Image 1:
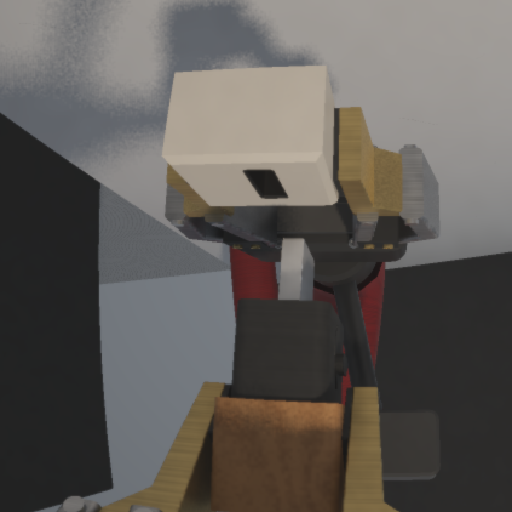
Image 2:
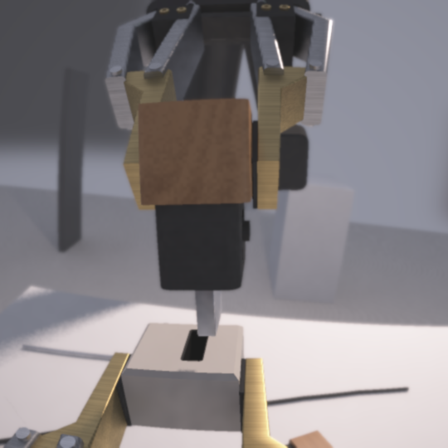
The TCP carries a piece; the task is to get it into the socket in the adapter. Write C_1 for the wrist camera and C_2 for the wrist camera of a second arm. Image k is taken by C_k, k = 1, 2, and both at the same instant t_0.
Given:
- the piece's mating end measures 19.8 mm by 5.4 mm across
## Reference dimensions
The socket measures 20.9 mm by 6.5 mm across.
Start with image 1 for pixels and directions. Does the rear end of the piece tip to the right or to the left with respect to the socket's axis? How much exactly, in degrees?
1.8 degrees left
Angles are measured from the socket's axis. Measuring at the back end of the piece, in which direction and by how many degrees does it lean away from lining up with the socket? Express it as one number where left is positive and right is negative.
+1.8°
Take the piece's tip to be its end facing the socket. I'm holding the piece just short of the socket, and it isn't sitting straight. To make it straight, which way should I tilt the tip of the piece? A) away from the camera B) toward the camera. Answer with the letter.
B
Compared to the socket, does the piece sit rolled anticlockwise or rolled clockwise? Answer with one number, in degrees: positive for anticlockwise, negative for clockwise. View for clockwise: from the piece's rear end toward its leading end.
0.0
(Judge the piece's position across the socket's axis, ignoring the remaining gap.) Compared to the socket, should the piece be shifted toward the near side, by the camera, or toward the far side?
Toward the near side, 9 mm.
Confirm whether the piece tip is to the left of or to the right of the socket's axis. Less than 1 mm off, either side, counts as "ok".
right
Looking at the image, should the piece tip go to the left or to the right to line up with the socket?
left
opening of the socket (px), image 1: (266, 185)
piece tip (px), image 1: (299, 250)
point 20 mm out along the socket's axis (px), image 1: (262, 262)
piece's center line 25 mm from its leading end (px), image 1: (294, 344)
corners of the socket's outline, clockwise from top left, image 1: (244, 170), (271, 170), (286, 197), (263, 198)
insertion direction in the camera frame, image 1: [-0.01, -0.95, 0.31]
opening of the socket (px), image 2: (195, 344)
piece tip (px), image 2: (210, 323)
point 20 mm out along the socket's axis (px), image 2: (192, 293)
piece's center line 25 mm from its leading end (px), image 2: (206, 246)
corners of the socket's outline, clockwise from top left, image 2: (191, 330), (208, 330), (201, 360), (181, 359)
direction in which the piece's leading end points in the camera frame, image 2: [0.02, 0.99, 0.17]
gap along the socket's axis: 14 mm
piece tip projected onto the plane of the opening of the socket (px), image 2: (213, 361)
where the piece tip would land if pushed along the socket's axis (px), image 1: (301, 197)
